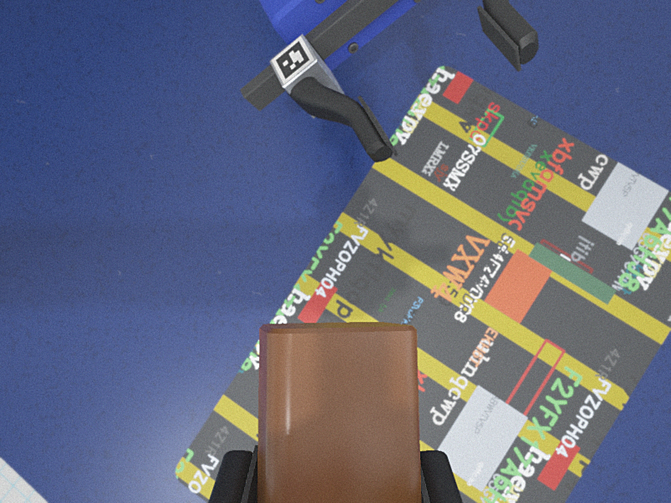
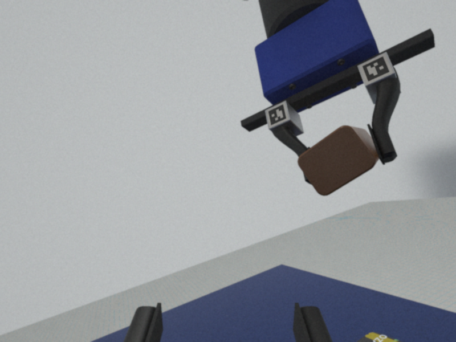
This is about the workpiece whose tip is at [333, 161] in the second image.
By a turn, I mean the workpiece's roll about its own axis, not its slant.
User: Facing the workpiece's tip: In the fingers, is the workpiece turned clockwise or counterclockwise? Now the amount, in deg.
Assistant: 15 degrees counterclockwise
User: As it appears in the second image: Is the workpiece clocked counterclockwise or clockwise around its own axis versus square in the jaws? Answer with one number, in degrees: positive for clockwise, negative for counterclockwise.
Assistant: -15
